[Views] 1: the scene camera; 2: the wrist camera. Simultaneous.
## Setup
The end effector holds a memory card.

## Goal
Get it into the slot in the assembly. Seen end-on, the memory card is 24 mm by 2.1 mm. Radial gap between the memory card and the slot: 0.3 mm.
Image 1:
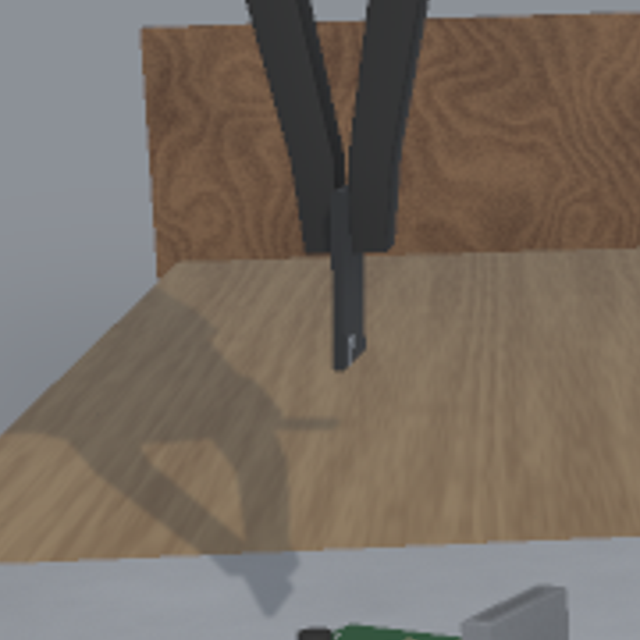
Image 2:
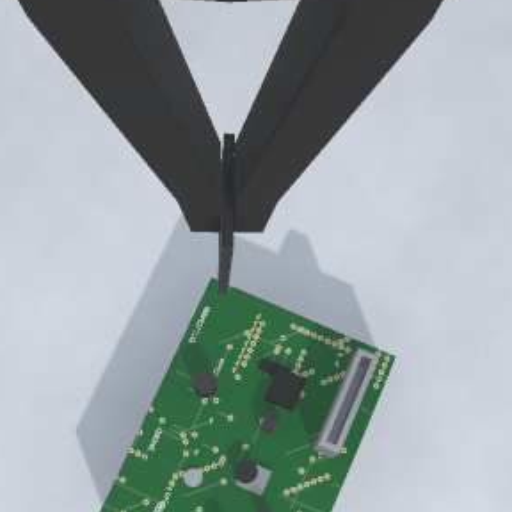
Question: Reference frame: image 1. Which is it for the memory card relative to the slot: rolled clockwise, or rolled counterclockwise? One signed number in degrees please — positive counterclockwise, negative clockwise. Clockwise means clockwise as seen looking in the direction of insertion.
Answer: 24
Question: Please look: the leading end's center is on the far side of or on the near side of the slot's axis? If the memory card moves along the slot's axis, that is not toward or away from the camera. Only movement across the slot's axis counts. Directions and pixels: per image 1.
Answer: Far side
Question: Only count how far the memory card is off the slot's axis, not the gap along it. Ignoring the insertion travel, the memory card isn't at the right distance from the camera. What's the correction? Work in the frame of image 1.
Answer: Bring it closer to the camera.
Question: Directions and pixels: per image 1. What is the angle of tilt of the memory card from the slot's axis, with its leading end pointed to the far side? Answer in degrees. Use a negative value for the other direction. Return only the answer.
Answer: 0
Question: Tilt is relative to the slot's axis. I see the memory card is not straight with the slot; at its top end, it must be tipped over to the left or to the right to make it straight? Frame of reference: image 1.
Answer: It must be tipped to the left.
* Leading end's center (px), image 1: [349, 360]
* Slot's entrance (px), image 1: [515, 603]
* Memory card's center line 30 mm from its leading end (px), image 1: [347, 197]
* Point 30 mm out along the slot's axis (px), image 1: [510, 436]
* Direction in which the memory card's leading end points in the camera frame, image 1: [0.00, 0.96, 0.28]
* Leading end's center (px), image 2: [223, 241]
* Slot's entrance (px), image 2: [349, 399]
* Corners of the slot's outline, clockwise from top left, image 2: [362, 355], [372, 359], [335, 445], [326, 441]
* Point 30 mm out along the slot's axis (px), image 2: [366, 381]
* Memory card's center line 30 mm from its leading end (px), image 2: [228, 193]
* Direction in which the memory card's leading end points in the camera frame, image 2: [-0.03, 0.36, 0.93]
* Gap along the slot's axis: 38.9 mm
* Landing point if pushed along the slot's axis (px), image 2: [223, 287]
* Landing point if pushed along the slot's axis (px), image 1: [359, 563]
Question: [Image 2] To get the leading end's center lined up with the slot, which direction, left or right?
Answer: Right
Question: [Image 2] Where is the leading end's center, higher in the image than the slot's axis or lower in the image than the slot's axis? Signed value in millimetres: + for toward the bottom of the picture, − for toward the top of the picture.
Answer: -30.5
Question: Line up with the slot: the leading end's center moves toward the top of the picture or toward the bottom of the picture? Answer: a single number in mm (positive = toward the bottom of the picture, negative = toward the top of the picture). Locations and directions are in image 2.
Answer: 30.5
